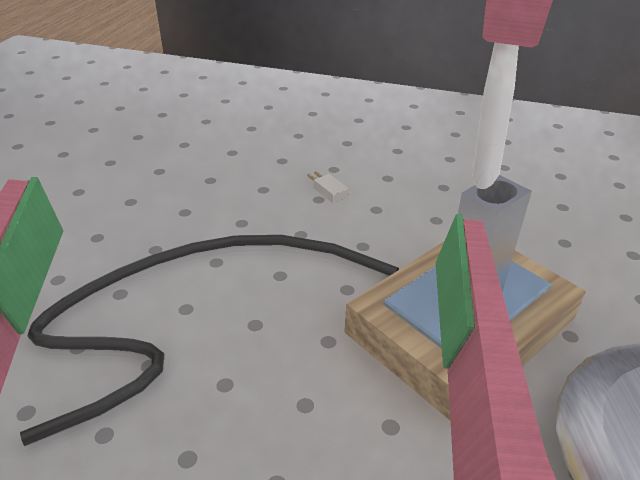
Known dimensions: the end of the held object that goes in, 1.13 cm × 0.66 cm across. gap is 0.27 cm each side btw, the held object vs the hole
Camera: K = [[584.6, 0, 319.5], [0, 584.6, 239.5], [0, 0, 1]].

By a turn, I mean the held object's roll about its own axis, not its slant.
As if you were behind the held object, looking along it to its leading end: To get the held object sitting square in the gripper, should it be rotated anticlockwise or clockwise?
anticlockwise

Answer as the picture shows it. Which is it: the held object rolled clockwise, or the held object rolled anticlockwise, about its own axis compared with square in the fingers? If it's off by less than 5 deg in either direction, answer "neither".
clockwise
